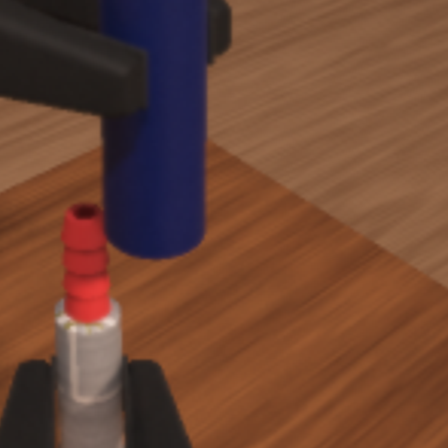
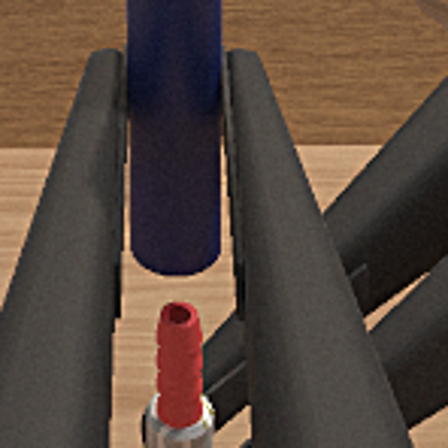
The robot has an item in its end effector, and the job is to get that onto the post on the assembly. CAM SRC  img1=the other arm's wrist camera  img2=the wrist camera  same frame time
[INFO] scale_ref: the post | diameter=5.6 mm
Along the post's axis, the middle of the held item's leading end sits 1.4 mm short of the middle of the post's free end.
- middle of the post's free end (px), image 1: (84, 213)
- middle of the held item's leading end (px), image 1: (154, 231)
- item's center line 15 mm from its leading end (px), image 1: (153, 110)
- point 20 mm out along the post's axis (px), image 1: (80, 56)
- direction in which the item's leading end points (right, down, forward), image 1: [0.04, 0.92, 0.38]
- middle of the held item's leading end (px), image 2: (175, 246)
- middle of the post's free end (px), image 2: (179, 314)
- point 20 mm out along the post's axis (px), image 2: (178, 162)
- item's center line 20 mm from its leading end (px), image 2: (174, 101)
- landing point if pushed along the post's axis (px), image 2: (175, 256)
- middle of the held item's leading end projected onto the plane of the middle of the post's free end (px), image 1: (154, 242)

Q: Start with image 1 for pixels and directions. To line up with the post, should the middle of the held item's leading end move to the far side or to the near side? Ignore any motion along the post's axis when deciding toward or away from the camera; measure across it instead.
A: far side

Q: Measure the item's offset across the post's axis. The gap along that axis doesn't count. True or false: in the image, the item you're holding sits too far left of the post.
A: False

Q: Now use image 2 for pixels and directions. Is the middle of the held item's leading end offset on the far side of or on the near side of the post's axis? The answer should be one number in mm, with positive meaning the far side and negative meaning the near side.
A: 9.6

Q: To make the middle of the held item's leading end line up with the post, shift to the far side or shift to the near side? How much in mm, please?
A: 9.6 mm to the near side
